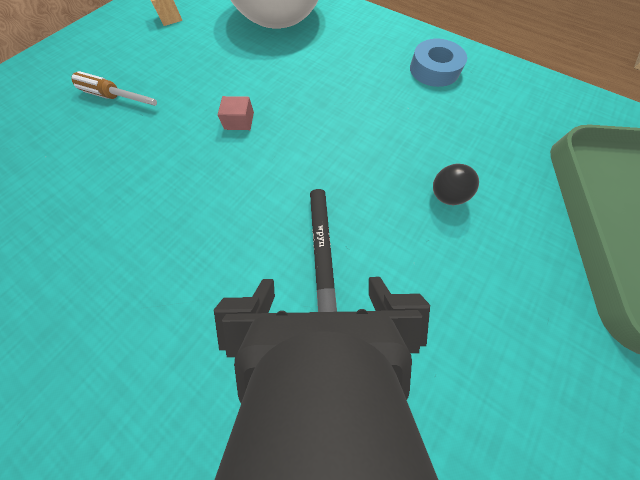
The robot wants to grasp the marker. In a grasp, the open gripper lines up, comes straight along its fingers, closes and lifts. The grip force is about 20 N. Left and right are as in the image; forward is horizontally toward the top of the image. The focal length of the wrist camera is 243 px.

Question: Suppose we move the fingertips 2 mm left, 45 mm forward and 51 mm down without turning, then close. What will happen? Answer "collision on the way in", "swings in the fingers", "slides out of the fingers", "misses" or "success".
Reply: slides out of the fingers

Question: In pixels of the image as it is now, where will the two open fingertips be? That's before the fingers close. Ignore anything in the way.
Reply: (286, 248) and (352, 246)

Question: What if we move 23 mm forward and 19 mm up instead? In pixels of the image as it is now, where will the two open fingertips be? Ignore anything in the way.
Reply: (271, 242) and (370, 240)

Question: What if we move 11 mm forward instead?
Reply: (275, 270) and (366, 268)
